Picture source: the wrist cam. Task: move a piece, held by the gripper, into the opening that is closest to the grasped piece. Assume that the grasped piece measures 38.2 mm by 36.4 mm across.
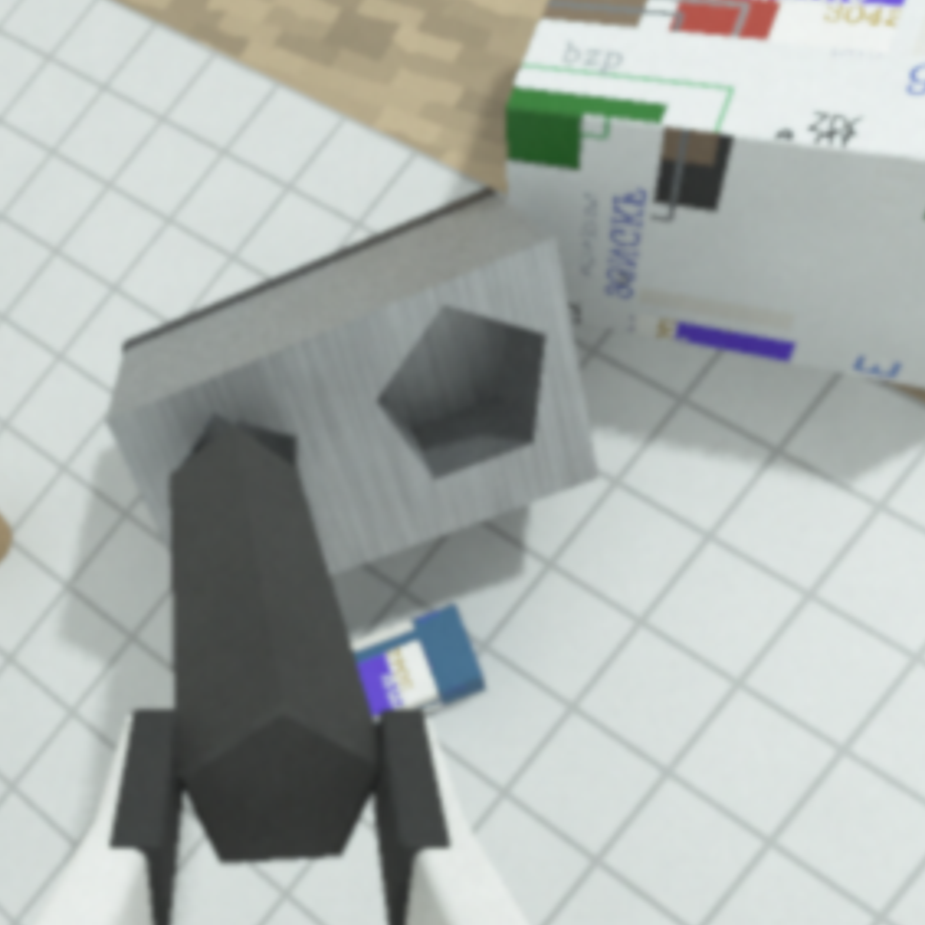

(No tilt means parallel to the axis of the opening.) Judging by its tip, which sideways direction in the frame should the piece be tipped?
Right
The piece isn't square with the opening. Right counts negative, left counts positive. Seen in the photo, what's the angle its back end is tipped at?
-3°
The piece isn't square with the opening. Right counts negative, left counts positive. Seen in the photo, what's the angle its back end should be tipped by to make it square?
3°
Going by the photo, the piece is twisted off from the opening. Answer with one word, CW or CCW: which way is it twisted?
CW
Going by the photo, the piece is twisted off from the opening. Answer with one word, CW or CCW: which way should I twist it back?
CCW
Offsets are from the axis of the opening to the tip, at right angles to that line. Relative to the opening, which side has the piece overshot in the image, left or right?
Left
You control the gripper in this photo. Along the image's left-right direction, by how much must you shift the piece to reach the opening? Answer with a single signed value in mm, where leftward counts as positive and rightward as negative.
-2 mm
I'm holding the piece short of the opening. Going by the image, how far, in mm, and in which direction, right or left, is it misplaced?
2 mm, left
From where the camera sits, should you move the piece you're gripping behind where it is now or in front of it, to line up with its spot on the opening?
Behind
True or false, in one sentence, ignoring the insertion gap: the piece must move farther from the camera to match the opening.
True, it must move farther from the camera.
